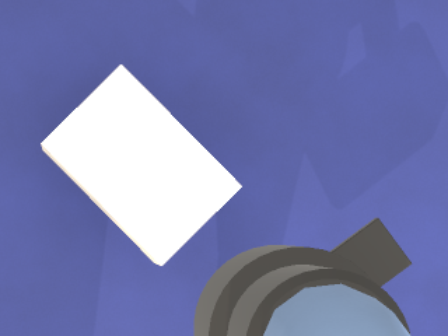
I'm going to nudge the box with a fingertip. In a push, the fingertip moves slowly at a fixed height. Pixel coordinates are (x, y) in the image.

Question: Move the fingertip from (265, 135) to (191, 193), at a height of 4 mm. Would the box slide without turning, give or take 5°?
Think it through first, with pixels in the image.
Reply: In the image, it goes mostly left.
The center of mass is at (138, 167).
The push's line passes below the center of mass.
Pushing left, below the center of mass, turns it clockwise.
Answer: No.
